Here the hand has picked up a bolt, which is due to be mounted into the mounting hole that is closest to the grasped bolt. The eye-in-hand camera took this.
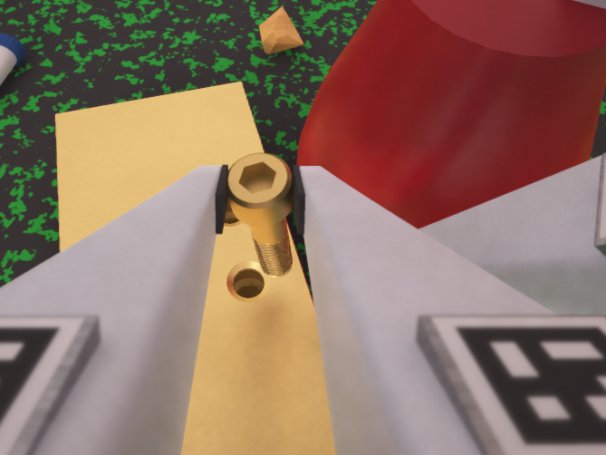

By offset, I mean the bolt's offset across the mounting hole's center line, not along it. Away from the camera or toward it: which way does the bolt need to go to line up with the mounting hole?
away
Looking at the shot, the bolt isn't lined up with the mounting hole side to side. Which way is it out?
Right
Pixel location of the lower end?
[276, 262]
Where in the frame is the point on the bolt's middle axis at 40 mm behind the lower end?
[260, 190]
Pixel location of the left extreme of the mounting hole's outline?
[232, 281]
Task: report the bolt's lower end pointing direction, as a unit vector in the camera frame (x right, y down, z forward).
[0.10, 0.59, 0.80]
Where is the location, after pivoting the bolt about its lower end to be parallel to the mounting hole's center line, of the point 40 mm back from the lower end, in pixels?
[281, 189]
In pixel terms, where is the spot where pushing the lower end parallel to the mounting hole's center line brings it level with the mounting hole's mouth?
[274, 287]
